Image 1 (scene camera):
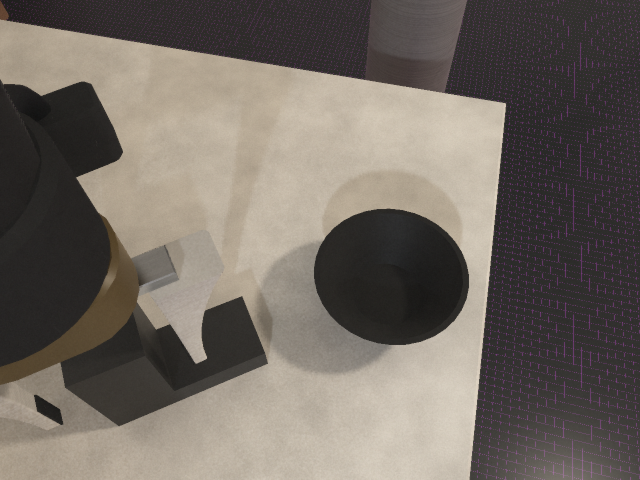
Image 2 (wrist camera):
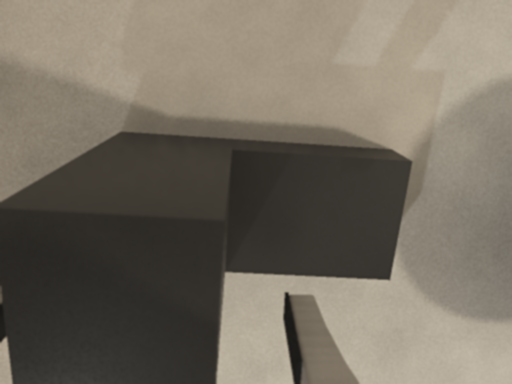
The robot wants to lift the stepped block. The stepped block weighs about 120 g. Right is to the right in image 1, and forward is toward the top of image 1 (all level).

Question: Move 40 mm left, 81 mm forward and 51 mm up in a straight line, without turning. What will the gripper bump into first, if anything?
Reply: Nothing
